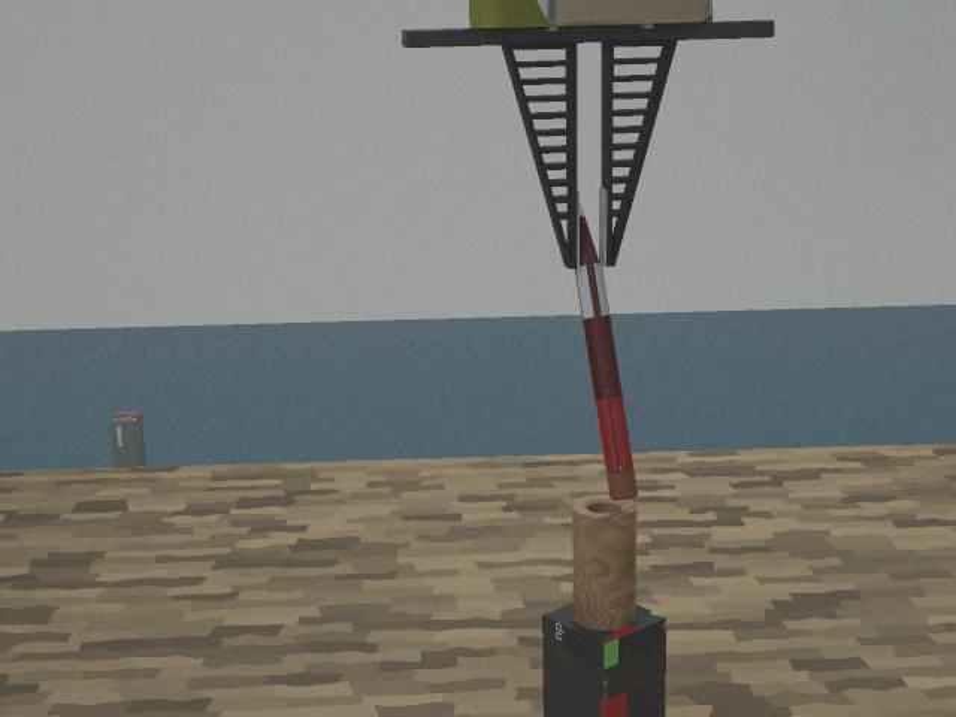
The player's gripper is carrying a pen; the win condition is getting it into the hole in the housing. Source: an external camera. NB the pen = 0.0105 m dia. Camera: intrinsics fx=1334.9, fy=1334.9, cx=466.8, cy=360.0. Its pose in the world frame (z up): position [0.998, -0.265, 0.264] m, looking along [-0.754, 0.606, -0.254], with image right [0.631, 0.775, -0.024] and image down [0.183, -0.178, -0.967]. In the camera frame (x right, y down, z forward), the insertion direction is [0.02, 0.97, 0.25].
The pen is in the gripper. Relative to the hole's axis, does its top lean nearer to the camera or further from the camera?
further
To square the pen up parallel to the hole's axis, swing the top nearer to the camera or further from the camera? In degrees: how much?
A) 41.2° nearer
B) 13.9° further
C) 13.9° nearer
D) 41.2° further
C
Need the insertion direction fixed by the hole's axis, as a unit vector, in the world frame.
[0.00, 0.00, -1.00]
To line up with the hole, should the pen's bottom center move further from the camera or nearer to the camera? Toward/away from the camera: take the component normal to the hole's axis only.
further
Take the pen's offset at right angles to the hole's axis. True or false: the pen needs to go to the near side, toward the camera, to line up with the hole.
False
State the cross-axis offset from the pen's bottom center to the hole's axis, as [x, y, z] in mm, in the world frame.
[-11.1, 0.5, 0.0]
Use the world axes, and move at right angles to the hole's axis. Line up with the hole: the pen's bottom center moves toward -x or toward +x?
-x
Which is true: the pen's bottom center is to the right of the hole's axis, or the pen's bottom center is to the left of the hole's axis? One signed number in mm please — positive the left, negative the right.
-7.5
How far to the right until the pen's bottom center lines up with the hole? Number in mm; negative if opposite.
-7.5
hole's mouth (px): (604,506)
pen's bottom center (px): (624,498)
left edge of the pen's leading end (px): (613,500)
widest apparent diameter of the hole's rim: 35 px
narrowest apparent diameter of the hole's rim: 12 px
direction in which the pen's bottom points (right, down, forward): [0.15, 0.99, 0.00]
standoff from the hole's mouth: 6.3 mm
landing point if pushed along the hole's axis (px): (624,514)
